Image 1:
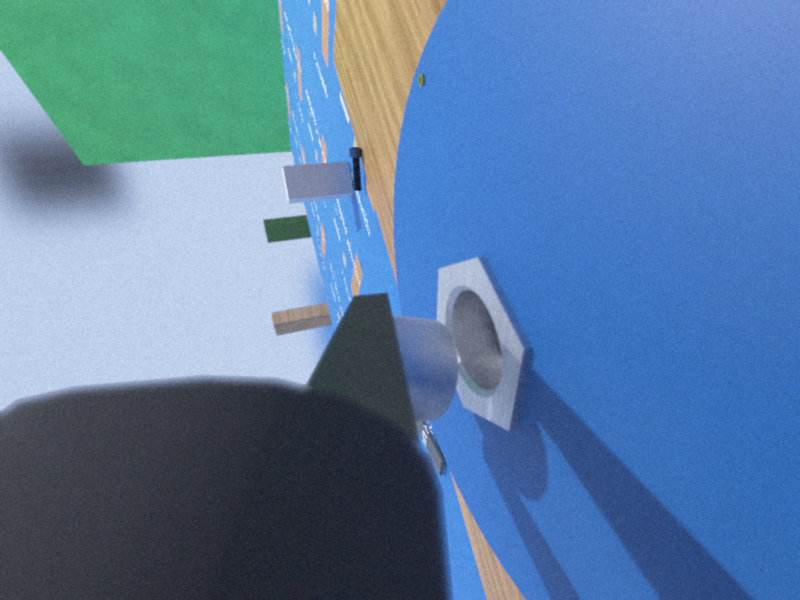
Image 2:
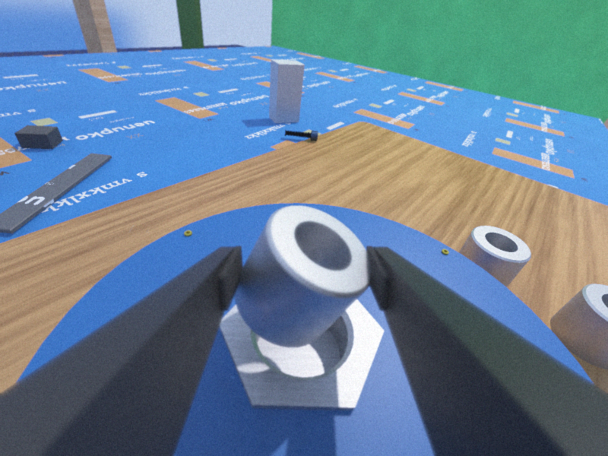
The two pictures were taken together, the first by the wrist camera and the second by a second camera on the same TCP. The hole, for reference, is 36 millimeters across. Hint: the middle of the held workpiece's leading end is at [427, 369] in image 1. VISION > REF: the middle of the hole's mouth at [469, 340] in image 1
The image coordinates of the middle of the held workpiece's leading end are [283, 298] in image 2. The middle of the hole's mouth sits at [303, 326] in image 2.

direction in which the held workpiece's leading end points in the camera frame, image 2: [-0.45, 0.69, 0.57]
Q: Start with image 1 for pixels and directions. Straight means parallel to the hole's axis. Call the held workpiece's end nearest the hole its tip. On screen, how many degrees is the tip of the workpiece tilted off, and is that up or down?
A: 14°, down
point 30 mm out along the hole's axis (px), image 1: [389, 359]
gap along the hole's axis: 15.6 mm
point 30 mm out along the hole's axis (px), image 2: [313, 273]
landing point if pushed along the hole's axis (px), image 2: [280, 324]
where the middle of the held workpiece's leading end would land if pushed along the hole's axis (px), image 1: [467, 359]
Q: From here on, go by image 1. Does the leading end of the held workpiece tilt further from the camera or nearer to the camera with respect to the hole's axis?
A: further
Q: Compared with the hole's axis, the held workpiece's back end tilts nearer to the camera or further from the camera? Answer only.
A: nearer
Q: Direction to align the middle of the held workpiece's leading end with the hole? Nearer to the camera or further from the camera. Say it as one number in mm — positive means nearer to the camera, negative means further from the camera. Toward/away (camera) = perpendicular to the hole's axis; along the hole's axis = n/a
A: +6.2
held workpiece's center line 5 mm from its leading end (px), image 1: [415, 368]
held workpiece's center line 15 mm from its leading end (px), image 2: [302, 272]
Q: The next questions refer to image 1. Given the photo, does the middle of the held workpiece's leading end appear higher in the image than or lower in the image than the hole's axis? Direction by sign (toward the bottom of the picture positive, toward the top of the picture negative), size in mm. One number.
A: +6.1
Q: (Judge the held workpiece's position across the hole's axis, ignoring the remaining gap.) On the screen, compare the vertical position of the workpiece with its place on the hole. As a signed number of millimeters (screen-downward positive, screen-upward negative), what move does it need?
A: -6.1 mm
